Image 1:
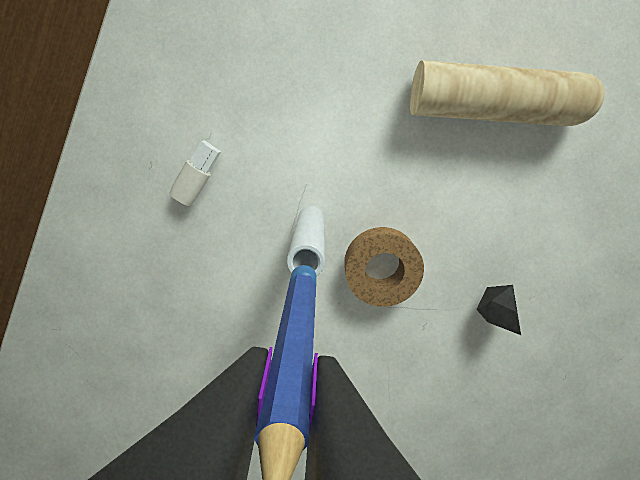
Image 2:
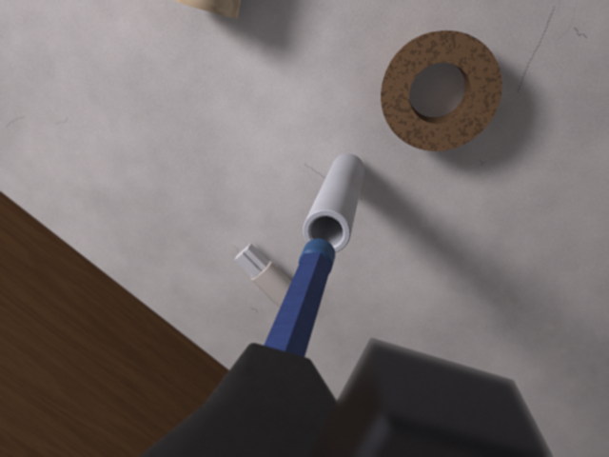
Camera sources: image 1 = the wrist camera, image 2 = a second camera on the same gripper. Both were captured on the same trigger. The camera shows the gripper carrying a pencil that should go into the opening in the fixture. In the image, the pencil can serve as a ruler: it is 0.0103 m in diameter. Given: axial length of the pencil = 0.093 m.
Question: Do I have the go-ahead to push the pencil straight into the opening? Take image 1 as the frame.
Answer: Yes. It's lined up and straight, so guide it straight in.

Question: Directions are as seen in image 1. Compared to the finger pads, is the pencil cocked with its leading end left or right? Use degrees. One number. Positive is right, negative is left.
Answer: 0
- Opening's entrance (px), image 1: (305, 262)
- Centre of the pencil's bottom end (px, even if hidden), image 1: (303, 276)
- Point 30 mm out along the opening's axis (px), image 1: (301, 292)
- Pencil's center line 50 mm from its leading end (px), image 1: (293, 349)
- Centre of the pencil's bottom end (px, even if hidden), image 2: (319, 252)
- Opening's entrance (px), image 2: (326, 232)
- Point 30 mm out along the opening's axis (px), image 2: (311, 274)
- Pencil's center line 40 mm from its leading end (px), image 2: (292, 327)
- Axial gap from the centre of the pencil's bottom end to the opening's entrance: 15.3 mm
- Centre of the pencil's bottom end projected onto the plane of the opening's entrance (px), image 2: (326, 232)
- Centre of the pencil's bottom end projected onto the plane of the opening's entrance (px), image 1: (305, 262)
